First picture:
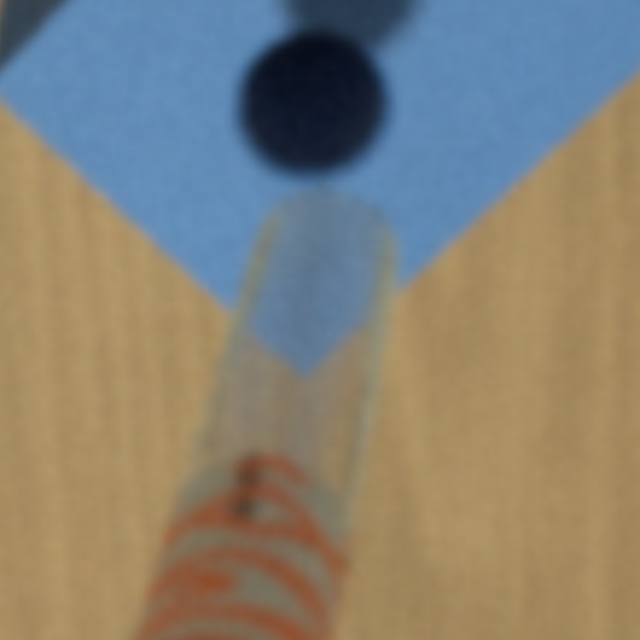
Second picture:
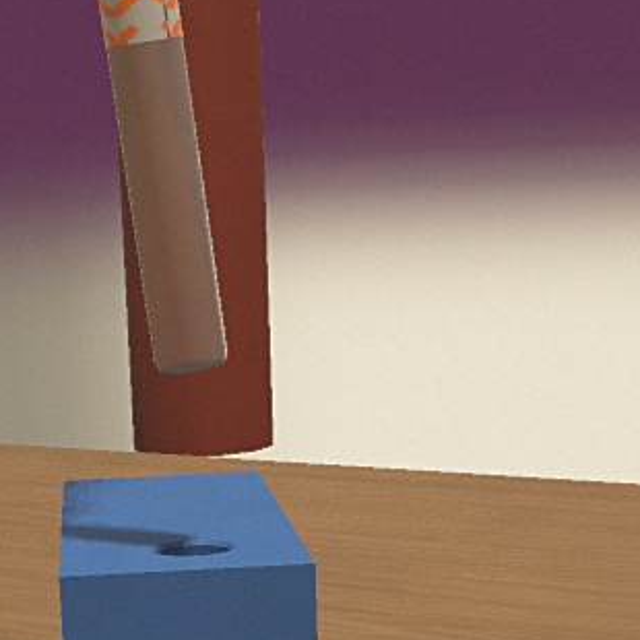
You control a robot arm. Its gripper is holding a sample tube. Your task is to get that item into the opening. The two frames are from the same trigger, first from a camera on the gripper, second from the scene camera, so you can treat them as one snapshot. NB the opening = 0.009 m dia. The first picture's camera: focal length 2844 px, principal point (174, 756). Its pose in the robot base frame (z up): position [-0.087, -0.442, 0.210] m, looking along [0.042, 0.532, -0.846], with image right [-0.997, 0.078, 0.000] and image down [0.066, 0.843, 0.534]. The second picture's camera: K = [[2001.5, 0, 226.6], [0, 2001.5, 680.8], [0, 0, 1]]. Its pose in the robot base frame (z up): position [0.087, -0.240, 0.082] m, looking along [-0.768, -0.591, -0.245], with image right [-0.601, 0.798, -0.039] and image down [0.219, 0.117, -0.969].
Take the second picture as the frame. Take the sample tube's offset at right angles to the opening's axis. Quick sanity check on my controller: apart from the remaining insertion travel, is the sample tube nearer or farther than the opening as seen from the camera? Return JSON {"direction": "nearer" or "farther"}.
{"direction": "nearer"}
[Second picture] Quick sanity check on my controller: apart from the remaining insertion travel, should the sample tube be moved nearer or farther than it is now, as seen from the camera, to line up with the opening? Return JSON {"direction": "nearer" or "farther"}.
{"direction": "farther"}
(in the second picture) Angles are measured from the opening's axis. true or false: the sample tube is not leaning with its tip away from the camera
false
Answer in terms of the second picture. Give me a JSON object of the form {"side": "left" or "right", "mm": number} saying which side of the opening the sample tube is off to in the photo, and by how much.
{"side": "right", "mm": 0.9}
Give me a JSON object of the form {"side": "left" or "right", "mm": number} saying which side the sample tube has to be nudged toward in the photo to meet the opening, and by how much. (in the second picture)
{"side": "left", "mm": 0.9}
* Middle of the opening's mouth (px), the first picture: (313, 105)
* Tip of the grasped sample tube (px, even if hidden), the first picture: (327, 254)
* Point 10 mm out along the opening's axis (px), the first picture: (320, 163)
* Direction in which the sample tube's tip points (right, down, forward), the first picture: [0.13, -0.51, 0.85]
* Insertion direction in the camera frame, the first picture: [0.00, -0.53, 0.85]
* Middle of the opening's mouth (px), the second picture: (192, 547)
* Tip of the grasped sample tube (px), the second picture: (192, 366)
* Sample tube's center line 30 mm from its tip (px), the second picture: (151, 91)
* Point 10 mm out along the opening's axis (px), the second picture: (188, 461)
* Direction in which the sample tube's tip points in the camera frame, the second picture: [0.14, 0.93, 0.33]
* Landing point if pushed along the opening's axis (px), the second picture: (200, 548)
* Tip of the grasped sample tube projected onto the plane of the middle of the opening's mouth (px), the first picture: (311, 124)
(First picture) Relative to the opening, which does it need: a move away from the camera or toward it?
toward
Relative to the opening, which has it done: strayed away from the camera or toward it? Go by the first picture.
away
